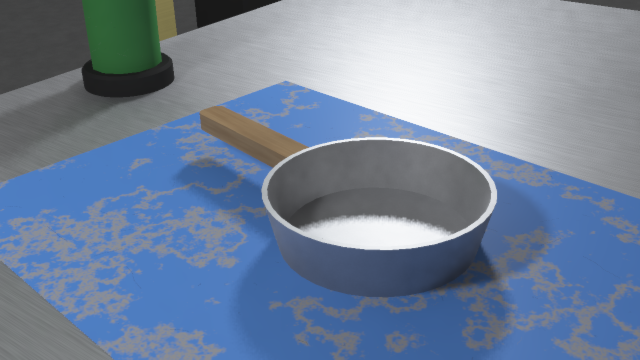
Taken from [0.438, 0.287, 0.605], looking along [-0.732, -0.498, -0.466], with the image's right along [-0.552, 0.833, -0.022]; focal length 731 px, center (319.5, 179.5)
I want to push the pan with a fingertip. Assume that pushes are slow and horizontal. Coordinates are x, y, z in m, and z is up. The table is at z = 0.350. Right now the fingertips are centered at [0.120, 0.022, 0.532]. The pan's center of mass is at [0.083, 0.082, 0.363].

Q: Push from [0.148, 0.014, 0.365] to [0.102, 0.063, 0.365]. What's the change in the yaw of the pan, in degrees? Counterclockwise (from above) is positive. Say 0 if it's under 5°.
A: 0
